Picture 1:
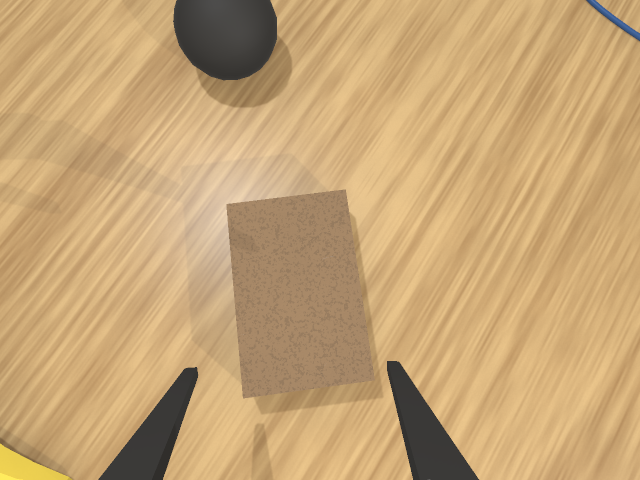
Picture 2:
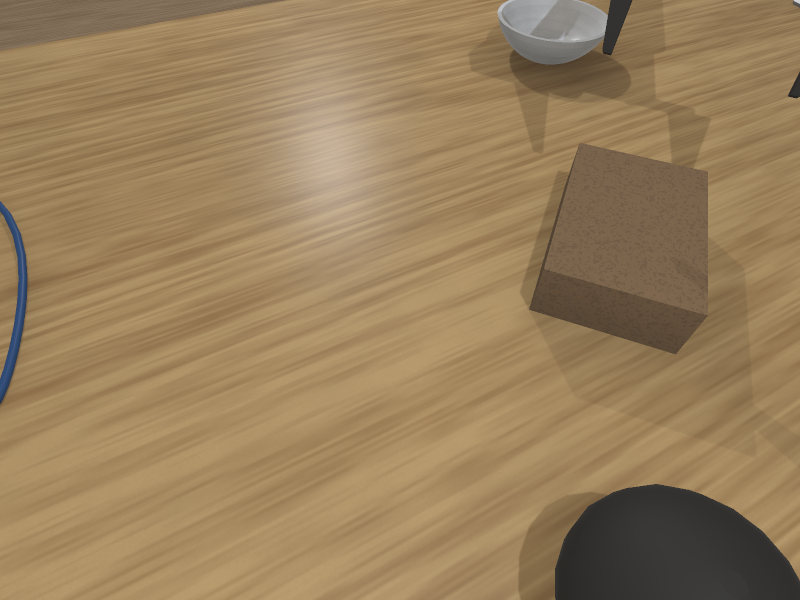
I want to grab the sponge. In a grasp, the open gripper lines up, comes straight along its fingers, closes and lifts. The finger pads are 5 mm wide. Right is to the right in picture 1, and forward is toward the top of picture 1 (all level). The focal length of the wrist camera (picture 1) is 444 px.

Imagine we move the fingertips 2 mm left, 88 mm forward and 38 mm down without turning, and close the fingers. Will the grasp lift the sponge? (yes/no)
no

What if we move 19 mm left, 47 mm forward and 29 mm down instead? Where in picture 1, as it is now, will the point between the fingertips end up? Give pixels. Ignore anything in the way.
(255, 259)

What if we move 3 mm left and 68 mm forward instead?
(287, 195)

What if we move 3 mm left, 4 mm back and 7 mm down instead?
(286, 378)

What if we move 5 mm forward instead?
(292, 354)

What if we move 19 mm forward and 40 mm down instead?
(298, 322)

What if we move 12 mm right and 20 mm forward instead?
(324, 314)

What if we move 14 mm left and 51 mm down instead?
(270, 363)

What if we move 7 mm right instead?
(311, 367)
